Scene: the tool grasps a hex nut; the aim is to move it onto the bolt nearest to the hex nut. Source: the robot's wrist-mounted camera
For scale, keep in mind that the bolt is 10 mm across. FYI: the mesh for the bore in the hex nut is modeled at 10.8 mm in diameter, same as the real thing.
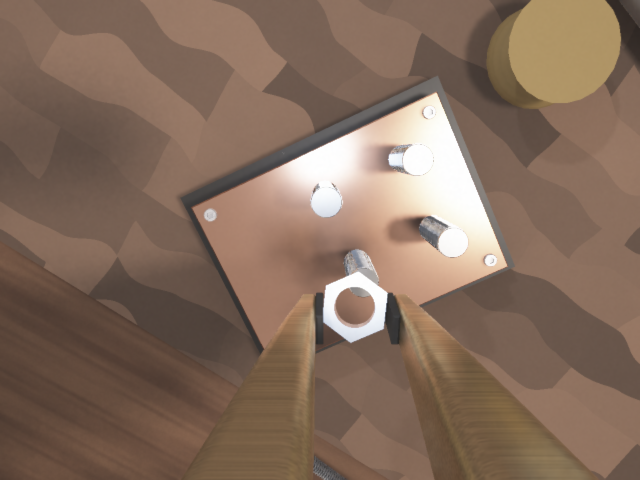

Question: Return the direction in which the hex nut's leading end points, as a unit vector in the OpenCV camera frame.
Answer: [0.09, 0.06, 0.99]

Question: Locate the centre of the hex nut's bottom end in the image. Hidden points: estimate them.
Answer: (355, 304)

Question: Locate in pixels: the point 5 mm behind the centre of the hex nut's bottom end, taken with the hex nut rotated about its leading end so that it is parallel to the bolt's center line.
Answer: (356, 310)

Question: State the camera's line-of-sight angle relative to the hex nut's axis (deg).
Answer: 4

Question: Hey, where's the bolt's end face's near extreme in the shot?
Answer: (359, 268)

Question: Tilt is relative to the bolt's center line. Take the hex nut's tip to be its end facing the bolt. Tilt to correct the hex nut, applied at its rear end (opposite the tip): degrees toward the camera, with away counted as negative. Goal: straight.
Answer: -14°

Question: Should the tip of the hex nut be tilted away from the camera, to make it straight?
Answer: No
